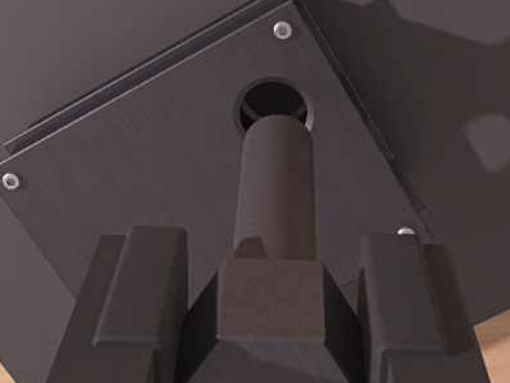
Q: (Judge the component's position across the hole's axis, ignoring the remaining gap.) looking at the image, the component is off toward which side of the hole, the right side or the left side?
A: the right side

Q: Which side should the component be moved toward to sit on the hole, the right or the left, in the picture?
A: left

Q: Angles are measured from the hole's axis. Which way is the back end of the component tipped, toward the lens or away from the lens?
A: Away from the lens

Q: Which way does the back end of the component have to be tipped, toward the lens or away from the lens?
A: Toward the lens

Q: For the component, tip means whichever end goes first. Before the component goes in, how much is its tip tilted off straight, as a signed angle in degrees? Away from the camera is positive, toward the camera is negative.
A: -7°

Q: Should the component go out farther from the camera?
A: Yes

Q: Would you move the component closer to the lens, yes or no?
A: No

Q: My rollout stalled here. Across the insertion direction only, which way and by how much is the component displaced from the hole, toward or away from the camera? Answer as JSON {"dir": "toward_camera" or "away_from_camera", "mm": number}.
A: {"dir": "toward_camera", "mm": 4.9}
